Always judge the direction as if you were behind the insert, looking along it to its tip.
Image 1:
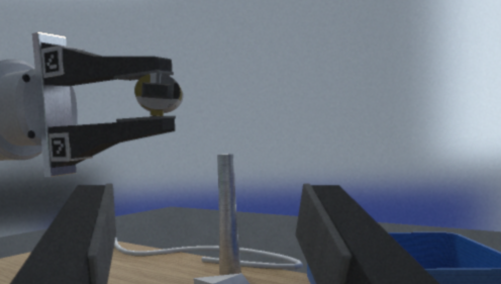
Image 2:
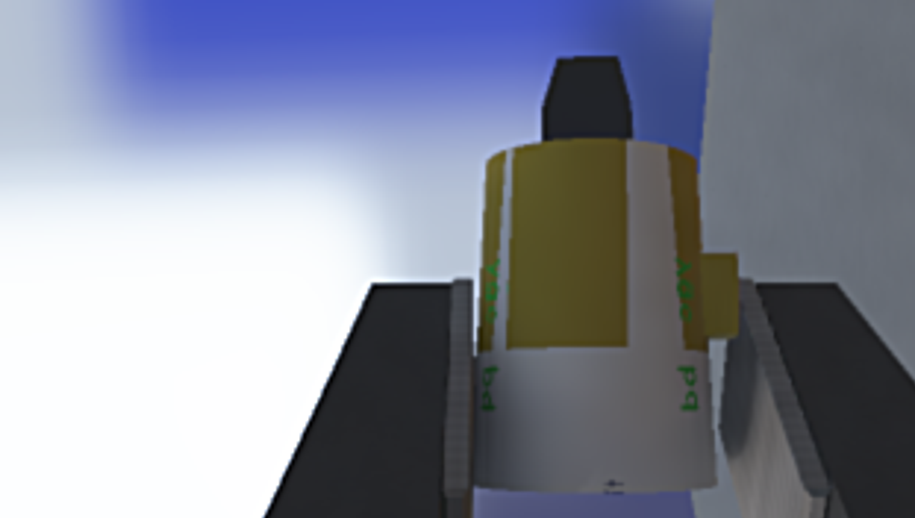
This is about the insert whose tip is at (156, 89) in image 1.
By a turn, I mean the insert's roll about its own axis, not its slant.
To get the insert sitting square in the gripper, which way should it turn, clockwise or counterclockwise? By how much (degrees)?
6.9° clockwise
